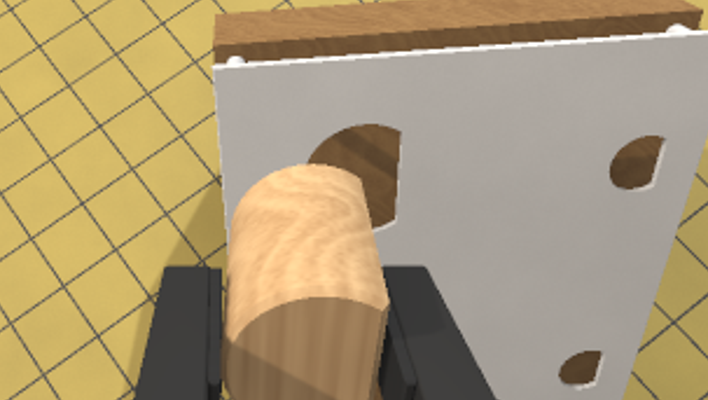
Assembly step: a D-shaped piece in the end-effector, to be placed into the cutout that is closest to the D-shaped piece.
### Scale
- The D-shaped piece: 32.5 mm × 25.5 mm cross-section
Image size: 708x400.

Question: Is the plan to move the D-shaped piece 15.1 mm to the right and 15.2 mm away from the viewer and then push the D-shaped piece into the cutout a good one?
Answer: No. Swing the D-shaped piece's rear end 2° to the right, pivoting on its leading end. Roll it 4° anticlockwise, as seen from its rear end. Then make that move, and push it straight in.

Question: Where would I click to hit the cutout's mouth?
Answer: (363, 181)

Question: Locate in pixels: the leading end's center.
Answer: (308, 232)

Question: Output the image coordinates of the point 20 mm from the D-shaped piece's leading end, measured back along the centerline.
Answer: (313, 289)

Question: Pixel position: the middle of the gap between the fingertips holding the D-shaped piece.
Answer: (293, 294)

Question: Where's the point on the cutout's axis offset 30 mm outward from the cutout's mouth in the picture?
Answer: (383, 242)

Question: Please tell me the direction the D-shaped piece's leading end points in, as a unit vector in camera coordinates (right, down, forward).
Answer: [0.05, -0.55, 0.83]

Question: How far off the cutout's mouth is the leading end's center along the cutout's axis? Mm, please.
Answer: 41.8 mm

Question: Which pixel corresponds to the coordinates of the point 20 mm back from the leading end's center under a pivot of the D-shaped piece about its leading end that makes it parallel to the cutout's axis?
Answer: (318, 289)

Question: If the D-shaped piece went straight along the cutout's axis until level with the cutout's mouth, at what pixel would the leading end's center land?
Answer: (294, 146)
